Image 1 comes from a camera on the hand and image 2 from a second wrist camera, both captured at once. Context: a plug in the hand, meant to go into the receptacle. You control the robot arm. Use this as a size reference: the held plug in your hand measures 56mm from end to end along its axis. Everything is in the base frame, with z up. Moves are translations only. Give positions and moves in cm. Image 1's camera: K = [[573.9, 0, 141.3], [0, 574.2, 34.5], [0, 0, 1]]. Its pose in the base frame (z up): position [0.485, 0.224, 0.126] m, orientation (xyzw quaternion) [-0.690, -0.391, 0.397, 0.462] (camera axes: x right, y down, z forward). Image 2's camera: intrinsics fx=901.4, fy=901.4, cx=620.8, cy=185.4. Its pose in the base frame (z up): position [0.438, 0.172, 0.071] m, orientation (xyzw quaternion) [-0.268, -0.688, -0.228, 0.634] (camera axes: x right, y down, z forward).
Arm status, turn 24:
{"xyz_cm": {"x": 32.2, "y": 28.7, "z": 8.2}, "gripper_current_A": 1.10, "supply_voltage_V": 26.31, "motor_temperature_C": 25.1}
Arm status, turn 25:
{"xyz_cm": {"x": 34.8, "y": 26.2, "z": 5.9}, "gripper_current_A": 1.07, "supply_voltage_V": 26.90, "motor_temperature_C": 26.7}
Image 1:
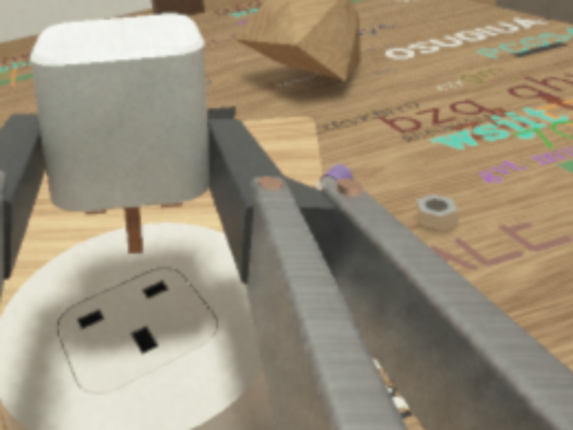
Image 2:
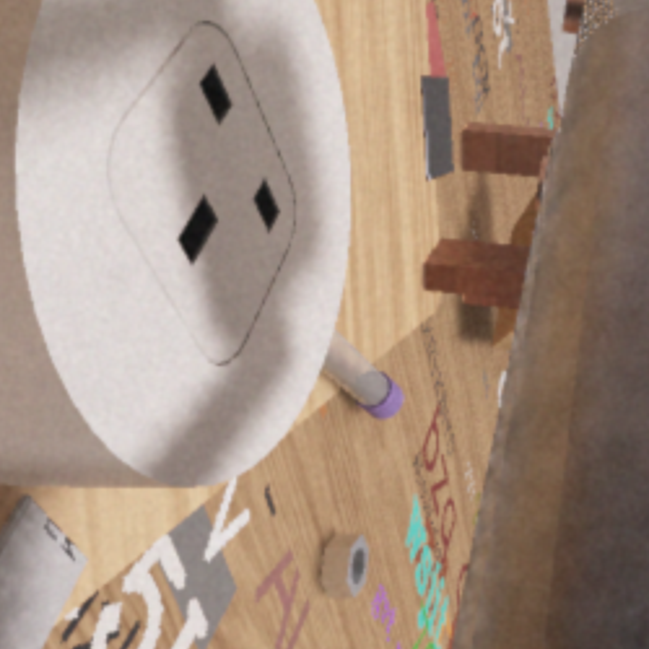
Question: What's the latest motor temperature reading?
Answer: 26.7 C
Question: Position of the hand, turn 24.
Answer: {"x": 32.2, "y": 28.7, "z": 8.2}
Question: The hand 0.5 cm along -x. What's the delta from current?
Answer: {"x": -0.5, "y": 0.0, "z": 0.0}
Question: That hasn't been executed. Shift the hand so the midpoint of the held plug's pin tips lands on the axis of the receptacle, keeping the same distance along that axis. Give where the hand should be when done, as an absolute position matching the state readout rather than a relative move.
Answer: {"x": 34.2, "y": 25.7, "z": 5.9}
